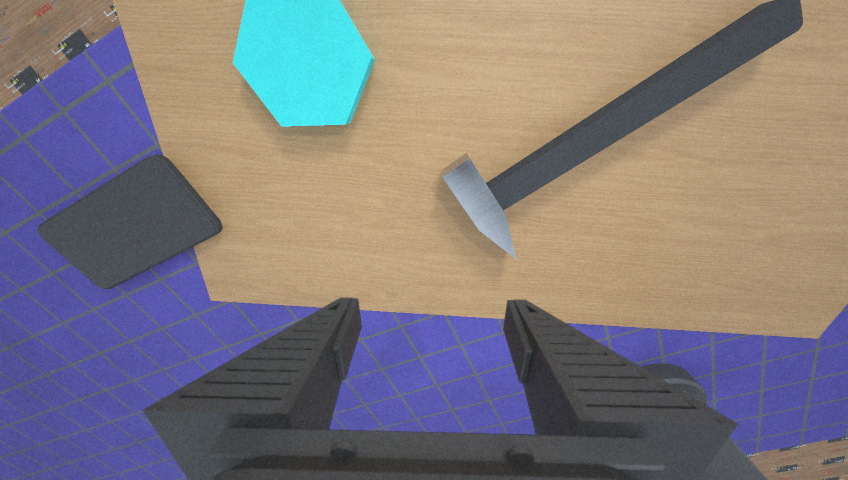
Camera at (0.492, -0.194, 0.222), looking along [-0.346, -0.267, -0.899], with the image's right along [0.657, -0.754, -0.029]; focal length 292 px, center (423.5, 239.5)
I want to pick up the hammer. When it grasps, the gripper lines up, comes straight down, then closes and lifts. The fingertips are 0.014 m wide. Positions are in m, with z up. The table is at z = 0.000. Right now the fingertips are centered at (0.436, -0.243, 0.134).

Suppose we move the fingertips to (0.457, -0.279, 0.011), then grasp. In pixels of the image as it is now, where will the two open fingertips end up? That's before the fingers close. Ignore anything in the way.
(449, 216) and (521, 216)

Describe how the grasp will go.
It's held firmly, and lifts cleanly.
